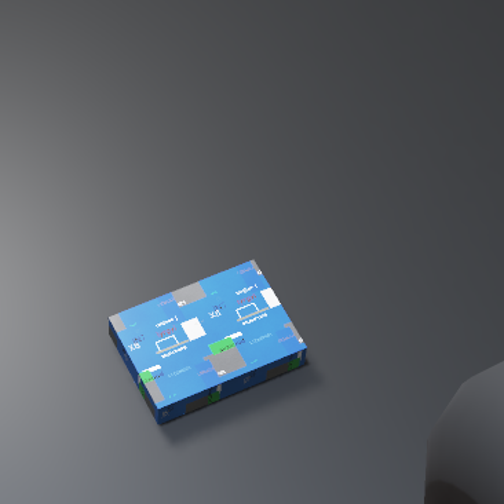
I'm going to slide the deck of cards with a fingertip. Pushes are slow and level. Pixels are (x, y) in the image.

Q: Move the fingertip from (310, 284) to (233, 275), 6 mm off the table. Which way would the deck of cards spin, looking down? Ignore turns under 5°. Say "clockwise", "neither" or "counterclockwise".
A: counterclockwise
